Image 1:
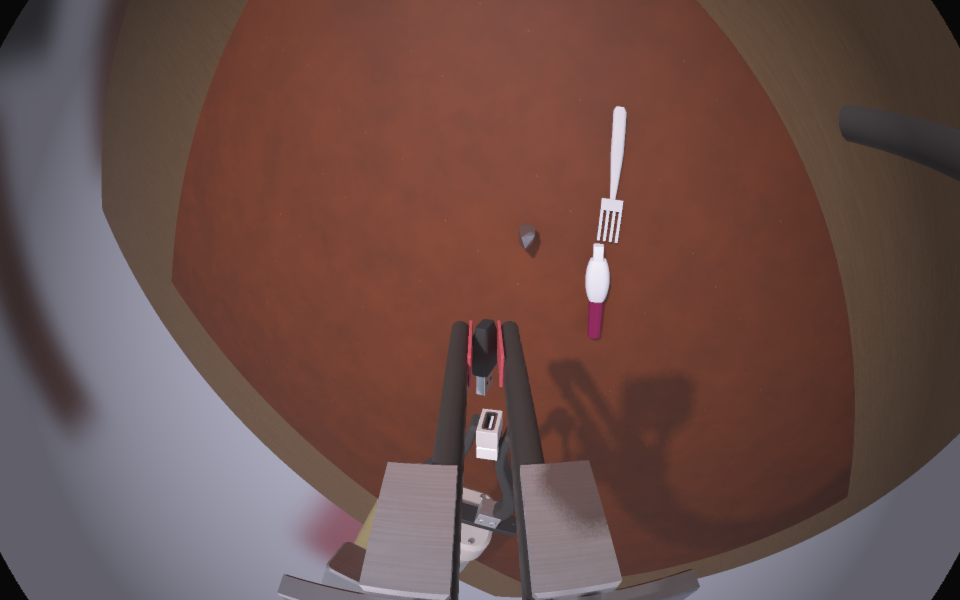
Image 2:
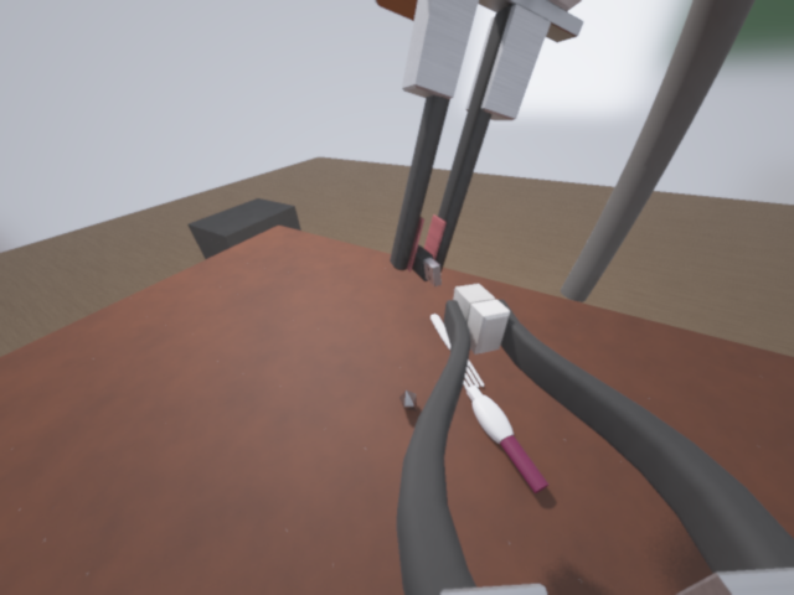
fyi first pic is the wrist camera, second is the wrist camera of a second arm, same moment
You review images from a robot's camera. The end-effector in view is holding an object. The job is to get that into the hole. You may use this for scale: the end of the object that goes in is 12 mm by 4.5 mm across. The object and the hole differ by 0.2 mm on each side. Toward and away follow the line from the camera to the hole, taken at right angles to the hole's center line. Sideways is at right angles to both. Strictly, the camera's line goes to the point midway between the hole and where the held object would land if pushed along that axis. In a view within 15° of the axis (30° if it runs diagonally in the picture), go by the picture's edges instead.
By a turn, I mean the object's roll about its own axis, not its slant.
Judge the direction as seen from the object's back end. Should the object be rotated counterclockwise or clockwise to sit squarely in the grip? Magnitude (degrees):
counterclockwise, 22 degrees

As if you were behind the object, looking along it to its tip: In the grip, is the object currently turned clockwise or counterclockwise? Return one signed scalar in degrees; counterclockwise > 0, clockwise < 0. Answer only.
-22

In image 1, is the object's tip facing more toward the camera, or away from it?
away

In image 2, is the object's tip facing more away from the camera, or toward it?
toward

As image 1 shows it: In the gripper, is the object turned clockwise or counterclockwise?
clockwise

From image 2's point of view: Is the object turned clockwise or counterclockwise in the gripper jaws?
counterclockwise
